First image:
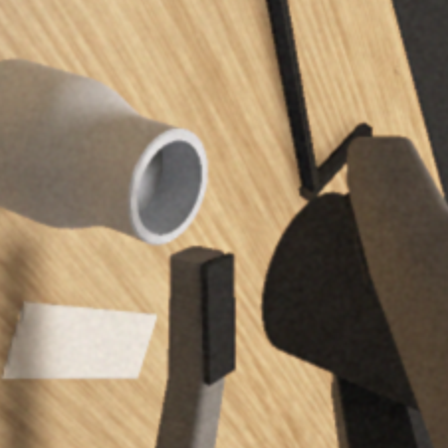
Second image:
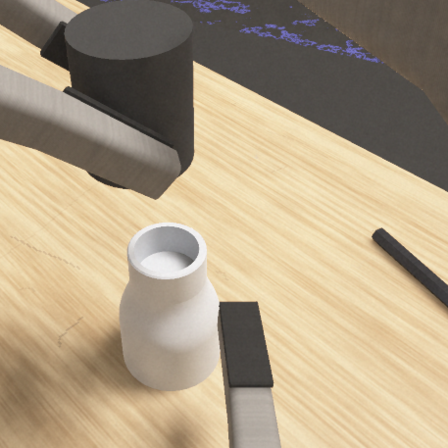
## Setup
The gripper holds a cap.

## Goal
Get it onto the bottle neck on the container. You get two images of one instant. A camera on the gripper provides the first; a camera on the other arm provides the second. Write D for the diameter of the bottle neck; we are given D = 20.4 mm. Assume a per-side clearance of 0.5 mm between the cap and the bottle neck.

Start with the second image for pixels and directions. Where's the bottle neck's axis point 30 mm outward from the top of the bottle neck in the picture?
[162, 155]
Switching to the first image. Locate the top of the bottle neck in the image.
[170, 188]
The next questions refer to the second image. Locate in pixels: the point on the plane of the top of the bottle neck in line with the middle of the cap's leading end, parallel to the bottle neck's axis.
[145, 257]
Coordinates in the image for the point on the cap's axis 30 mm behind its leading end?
[128, 33]
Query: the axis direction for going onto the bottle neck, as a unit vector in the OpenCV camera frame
[0.05, 0.78, 0.62]
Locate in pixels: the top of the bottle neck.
[166, 248]
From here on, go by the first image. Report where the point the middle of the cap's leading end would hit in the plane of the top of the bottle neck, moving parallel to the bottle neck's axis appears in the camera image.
[148, 212]
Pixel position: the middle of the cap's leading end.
[310, 272]
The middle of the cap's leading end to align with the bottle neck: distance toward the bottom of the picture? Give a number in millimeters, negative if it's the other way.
-5.0
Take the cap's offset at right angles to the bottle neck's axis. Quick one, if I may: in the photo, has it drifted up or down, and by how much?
Down, 5.0 mm
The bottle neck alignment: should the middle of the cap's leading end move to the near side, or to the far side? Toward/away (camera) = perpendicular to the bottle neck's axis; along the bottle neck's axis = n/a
far side
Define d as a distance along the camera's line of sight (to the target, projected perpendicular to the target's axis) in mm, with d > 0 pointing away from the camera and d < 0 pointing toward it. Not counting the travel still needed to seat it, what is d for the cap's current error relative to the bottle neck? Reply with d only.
-3.6
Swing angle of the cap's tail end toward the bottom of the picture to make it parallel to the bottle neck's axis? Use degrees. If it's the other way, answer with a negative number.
0
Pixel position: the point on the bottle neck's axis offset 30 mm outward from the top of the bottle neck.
[316, 239]
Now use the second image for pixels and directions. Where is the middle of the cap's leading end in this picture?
[137, 154]
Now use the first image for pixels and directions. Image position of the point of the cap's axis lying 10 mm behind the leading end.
[367, 293]
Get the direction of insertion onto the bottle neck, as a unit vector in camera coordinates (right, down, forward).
[-0.78, -0.33, 0.54]
